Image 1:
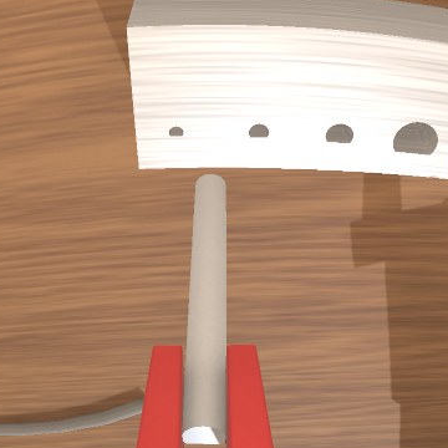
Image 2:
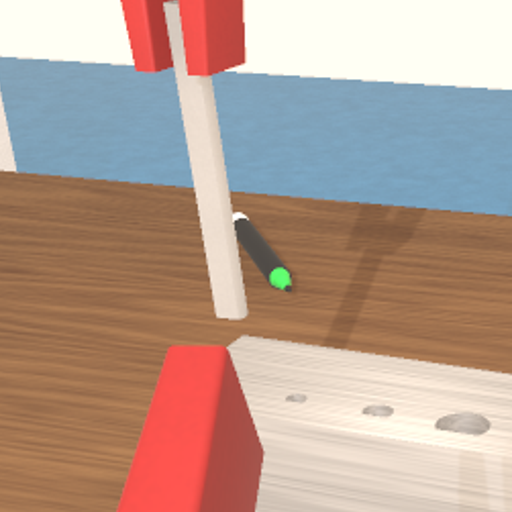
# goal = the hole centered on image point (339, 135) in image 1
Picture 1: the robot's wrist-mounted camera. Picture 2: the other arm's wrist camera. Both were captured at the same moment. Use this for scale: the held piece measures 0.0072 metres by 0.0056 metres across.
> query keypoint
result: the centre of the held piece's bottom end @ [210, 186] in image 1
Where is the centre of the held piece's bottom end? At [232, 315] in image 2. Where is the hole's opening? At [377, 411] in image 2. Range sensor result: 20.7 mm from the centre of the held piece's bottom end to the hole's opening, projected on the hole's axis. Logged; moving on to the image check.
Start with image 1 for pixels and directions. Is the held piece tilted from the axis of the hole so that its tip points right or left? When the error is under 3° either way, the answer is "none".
none
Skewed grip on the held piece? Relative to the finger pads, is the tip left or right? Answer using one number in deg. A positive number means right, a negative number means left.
2
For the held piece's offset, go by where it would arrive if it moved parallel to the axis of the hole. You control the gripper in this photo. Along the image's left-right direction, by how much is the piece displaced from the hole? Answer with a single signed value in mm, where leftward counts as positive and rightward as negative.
+34.0 mm
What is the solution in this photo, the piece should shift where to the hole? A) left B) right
B
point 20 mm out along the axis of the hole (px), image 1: [354, 178]
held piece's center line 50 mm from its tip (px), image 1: [206, 351]
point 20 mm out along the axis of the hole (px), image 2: [372, 332]
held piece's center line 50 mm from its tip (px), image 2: [196, 93]
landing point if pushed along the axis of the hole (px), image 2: [242, 396]
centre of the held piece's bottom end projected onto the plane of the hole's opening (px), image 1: [209, 141]
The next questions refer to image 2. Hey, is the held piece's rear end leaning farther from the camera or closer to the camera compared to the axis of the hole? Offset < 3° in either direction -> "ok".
ok
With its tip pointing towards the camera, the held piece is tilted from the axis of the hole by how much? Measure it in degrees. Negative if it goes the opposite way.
1
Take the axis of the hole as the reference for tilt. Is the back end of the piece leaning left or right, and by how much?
Left, 2°
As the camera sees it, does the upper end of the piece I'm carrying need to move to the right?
Yes
